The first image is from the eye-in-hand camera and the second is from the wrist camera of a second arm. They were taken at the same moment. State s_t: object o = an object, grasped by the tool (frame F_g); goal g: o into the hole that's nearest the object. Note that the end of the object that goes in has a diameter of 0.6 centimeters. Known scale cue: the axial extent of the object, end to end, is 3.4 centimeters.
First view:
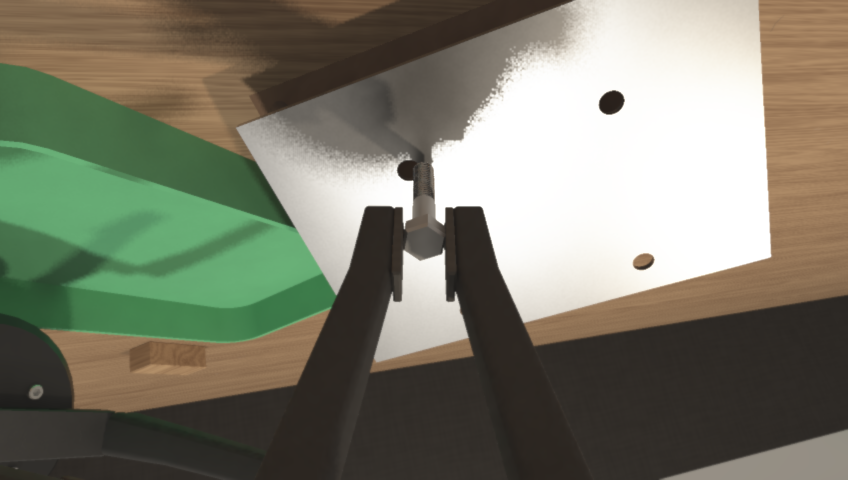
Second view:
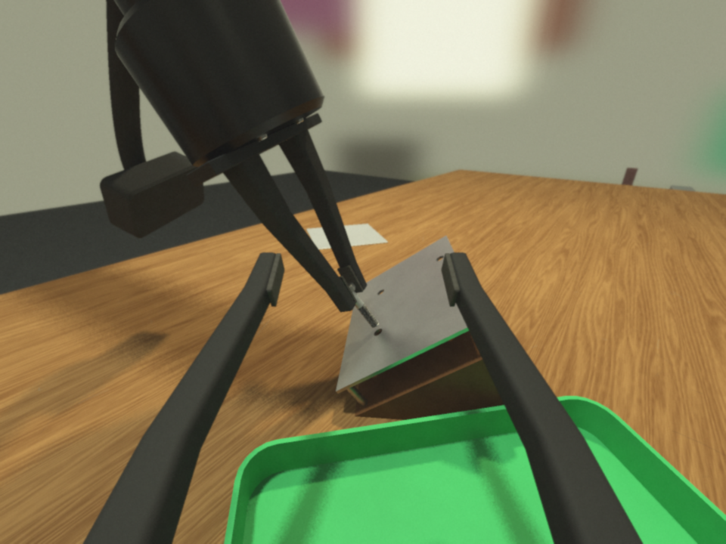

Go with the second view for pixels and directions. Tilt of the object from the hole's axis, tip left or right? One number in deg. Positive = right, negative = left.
0

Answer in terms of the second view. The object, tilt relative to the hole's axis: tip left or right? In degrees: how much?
0 degrees

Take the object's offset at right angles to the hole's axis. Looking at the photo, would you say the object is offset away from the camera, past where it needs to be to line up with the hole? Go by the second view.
Yes

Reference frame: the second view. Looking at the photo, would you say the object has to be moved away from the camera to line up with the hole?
No
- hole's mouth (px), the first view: [408, 170]
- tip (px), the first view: [423, 171]
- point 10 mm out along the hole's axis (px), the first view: [408, 188]
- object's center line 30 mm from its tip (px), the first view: [424, 232]
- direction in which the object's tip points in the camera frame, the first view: [0.00, -0.57, 0.82]
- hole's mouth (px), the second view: [377, 332]
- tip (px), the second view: [375, 325]
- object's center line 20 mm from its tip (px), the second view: [358, 303]
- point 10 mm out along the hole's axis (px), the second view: [369, 321]
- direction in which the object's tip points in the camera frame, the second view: [0.57, 0.76, 0.30]
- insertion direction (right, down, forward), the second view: [0.57, 0.76, 0.30]
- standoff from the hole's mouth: 3 mm
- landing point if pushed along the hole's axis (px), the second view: [378, 328]
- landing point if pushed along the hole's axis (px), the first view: [423, 165]
